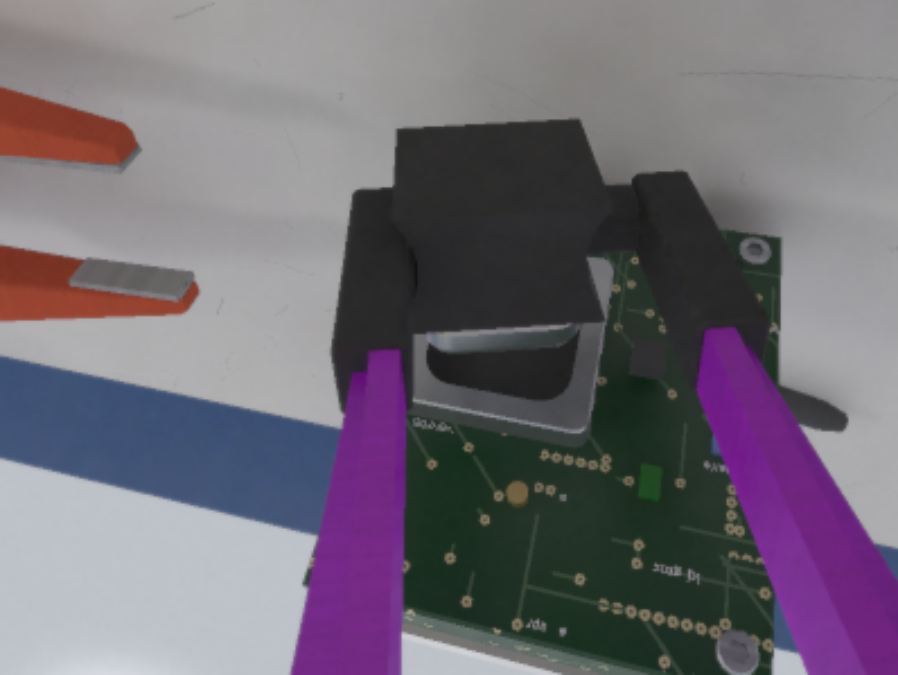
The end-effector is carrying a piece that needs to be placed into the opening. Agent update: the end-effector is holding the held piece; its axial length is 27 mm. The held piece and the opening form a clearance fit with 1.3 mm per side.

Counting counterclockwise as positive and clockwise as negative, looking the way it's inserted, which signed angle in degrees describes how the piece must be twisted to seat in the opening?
-18°
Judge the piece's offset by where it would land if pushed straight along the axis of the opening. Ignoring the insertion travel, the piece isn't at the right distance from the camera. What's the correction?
Move it farther from the camera.
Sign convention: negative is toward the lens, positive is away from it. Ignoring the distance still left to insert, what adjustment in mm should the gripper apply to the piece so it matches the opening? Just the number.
3.7
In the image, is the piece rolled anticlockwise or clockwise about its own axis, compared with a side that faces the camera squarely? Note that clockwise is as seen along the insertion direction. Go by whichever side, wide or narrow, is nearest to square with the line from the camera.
Anticlockwise
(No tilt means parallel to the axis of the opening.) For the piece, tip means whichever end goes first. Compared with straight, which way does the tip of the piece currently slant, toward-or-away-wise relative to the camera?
Toward the camera
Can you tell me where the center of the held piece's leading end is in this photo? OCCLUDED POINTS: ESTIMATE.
[498, 302]
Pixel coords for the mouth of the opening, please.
[507, 324]
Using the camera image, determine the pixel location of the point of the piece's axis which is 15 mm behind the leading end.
[496, 228]
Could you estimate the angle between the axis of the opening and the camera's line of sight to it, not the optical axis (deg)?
27
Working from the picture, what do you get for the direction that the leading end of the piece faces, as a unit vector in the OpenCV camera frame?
[0.03, 0.85, 0.52]
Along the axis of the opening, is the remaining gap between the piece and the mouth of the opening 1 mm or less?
No
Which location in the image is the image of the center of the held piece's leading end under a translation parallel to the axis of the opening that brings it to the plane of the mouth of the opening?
[503, 343]
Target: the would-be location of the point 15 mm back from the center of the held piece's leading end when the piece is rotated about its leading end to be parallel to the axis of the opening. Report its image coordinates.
[491, 255]
